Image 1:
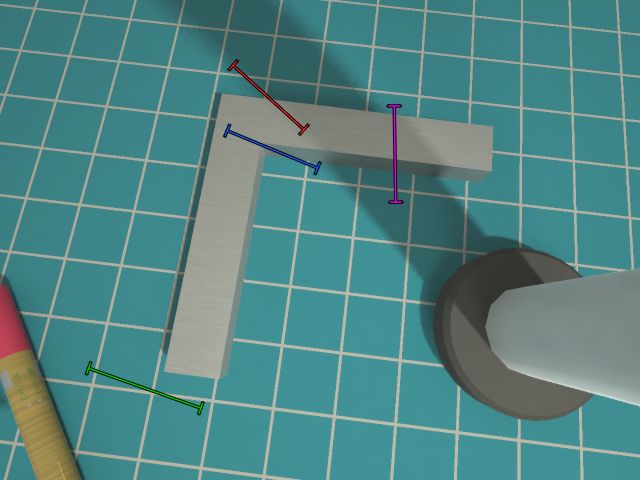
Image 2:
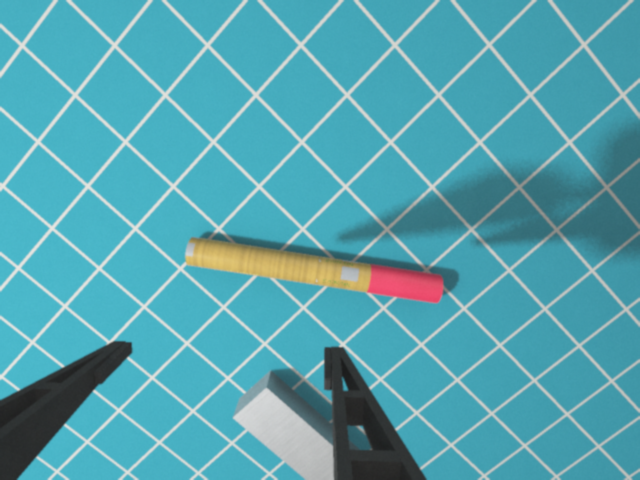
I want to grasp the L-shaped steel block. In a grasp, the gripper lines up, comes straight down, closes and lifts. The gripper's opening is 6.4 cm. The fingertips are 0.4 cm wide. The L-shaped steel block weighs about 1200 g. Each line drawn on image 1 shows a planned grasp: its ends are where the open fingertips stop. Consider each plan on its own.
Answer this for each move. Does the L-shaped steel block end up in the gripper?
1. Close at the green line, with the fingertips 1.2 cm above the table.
No
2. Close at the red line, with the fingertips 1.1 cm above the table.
No
